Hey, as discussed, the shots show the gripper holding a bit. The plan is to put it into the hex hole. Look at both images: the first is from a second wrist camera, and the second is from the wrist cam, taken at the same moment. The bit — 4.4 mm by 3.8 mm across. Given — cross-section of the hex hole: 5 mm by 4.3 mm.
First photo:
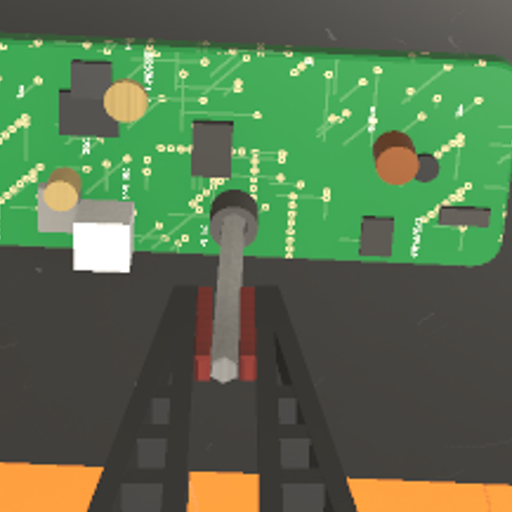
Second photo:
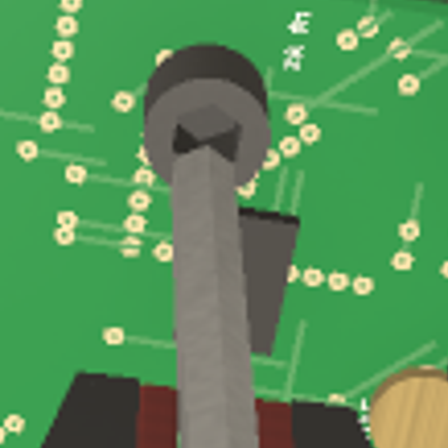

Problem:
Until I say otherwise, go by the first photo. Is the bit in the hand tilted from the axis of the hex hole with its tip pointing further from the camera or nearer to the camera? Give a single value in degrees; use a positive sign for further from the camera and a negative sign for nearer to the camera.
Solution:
0

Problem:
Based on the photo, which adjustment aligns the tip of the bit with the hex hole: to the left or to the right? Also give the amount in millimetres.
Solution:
0.0 mm

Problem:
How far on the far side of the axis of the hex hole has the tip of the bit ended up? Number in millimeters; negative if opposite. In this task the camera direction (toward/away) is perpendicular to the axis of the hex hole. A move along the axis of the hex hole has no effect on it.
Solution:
-1.9

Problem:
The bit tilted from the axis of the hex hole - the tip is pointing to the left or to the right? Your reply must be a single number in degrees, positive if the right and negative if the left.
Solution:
1
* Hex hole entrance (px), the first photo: [233, 228]
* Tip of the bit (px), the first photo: [233, 223]
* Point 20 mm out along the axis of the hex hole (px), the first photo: [231, 293]
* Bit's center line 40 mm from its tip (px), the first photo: [223, 367]
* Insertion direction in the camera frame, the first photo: [0.01, -0.34, 0.94]
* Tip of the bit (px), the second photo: [202, 174]
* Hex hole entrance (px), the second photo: [206, 138]
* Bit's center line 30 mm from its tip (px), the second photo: [216, 409]
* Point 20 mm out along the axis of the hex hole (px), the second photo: [210, 275]
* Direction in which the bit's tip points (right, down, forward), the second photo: [0.01, -0.35, 0.93]
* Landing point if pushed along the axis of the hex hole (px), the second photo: [201, 164]
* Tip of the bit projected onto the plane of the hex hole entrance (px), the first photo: [234, 218]
